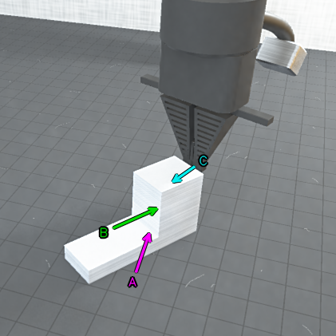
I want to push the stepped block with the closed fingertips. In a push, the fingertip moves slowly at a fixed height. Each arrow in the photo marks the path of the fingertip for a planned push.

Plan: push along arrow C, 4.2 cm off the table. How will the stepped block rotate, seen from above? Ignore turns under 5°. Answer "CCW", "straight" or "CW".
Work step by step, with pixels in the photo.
The push goes from (194, 166) to (173, 181).
In the photo, it goes mostly left.
The center of mass is at (151, 214). Projected to the push's height, it's at (152, 196).
The push's line passes through the center of mass.
Pushing left, through the center of mass, slides it with almost no turn.
Answer: straight
